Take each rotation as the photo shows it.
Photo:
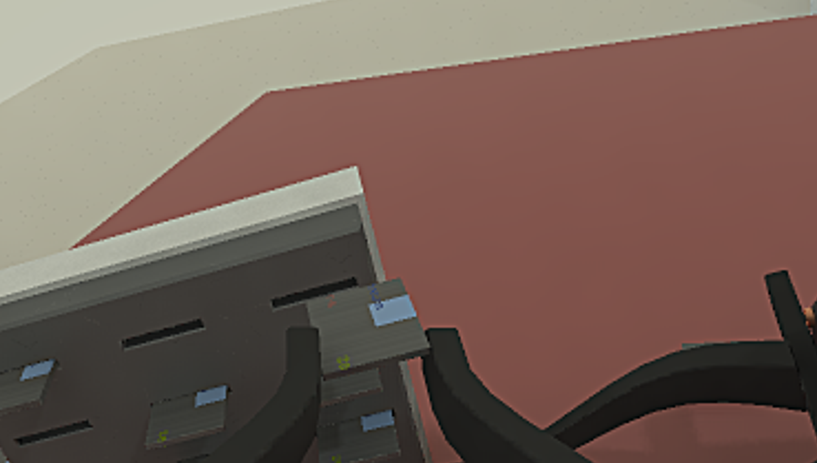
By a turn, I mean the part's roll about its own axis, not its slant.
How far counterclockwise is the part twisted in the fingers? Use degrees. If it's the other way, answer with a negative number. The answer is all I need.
14

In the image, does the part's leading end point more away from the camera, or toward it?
Away
